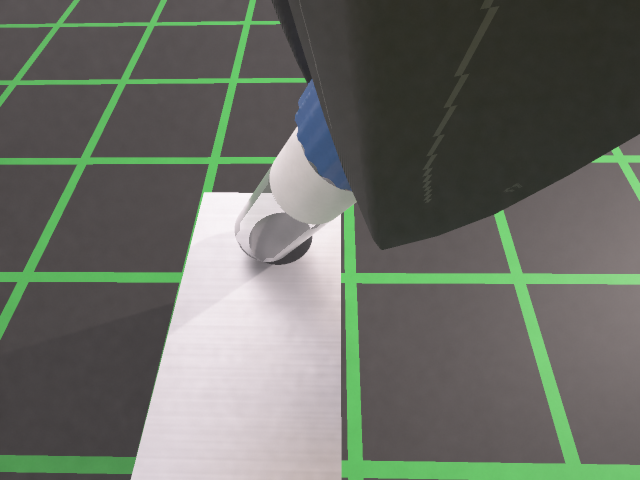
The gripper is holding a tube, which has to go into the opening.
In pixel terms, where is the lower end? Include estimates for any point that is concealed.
x=264, y=232
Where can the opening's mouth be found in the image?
x=280, y=237
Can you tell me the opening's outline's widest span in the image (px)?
64 px
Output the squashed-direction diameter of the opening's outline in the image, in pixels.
51 px
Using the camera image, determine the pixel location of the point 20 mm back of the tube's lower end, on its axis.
x=297, y=198
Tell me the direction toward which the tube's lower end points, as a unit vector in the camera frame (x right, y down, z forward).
[-0.40, 0.29, 0.87]
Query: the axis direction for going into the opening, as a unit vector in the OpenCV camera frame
[0.02, 0.58, 0.82]
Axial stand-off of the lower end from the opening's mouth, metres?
0.0031 m
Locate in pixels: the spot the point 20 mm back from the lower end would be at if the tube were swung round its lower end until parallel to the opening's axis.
x=248, y=165
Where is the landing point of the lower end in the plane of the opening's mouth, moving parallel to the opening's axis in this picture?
x=266, y=241
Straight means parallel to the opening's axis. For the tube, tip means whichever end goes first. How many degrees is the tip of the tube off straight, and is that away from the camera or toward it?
22.2°, away from the camera
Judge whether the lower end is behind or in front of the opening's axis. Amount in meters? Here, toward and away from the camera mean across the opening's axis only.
in front, 0.0001 m
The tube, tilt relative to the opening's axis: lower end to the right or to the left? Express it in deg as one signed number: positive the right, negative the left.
-20.2
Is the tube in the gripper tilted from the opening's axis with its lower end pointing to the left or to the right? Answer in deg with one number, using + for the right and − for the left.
-20.2
